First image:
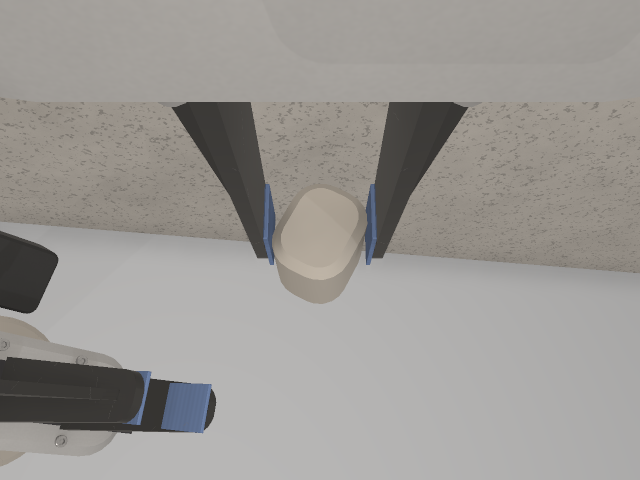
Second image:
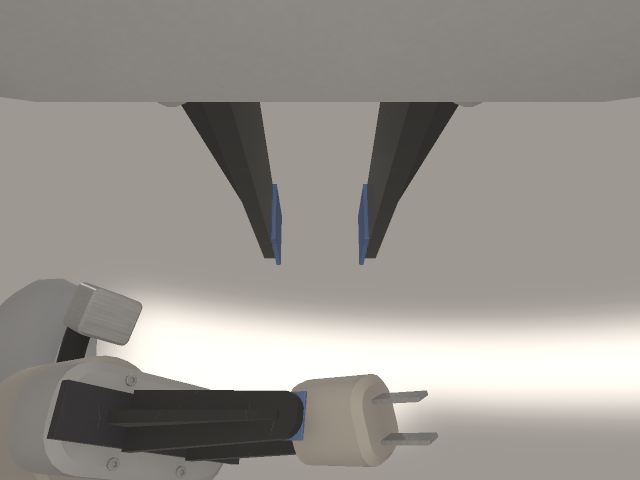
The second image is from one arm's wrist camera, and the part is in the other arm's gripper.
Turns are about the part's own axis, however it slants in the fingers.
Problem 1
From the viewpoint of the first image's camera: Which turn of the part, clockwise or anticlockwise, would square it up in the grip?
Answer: anticlockwise
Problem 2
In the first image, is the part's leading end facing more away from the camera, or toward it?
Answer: away
